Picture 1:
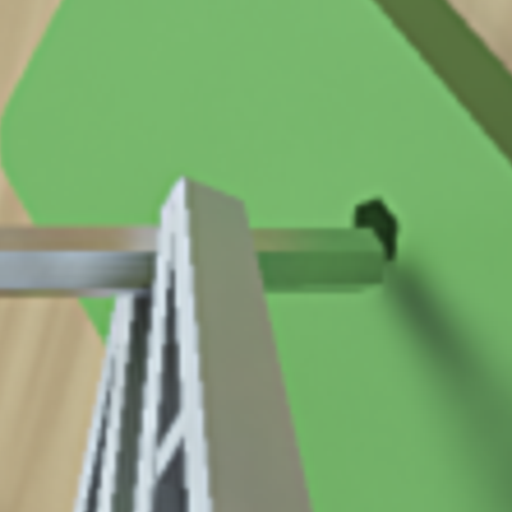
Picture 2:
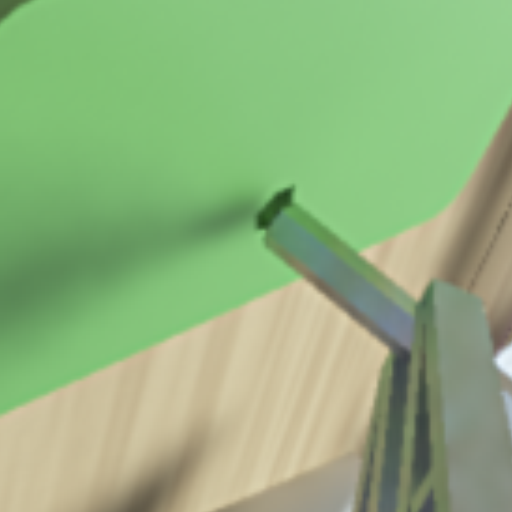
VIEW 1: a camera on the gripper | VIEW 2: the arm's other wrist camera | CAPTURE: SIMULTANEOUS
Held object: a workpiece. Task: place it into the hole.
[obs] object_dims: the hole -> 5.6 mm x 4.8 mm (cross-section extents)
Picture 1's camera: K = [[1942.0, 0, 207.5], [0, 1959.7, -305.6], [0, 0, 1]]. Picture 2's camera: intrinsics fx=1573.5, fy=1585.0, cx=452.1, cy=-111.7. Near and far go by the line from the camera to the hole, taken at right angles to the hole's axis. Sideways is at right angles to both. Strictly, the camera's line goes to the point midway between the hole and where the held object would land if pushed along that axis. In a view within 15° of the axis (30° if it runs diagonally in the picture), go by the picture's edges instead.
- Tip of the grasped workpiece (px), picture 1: (368, 260)
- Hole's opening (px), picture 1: (374, 232)
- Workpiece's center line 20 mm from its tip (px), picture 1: (156, 261)
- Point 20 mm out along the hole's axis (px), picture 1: (178, 247)
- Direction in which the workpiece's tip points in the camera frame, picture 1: [0.79, 0.17, 0.59]
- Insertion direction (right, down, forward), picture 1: [0.75, 0.13, 0.65]
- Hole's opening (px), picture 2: (275, 208)
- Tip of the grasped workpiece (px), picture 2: (277, 222)
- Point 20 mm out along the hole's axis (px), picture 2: (431, 353)
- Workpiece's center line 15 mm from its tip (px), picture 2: (404, 325)
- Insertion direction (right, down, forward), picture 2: [-0.73, -0.55, 0.41]
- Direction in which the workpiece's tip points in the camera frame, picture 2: [-0.78, -0.53, 0.33]
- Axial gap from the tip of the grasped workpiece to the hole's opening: 1.9 mm
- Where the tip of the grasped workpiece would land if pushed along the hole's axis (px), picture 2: (263, 209)
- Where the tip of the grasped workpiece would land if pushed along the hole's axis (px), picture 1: (385, 258)

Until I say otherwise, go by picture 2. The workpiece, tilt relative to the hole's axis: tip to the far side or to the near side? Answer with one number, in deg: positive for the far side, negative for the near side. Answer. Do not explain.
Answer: -3.8

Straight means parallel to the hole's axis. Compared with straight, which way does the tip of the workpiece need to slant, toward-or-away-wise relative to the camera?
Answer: Away from the camera

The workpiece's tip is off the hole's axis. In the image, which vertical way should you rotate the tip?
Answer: Up

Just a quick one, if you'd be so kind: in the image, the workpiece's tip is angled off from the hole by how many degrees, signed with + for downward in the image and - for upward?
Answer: +3.2°

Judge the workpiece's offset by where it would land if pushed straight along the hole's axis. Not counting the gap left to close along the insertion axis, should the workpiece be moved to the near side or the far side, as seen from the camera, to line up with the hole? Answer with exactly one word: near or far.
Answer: far

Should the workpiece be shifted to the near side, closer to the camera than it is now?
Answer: No

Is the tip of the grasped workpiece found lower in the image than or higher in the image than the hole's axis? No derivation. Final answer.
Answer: Lower

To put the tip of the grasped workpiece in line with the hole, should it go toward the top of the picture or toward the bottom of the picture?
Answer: Up

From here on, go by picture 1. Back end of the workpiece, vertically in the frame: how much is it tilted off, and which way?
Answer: 3.4°, up

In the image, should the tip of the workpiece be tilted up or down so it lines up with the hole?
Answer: up
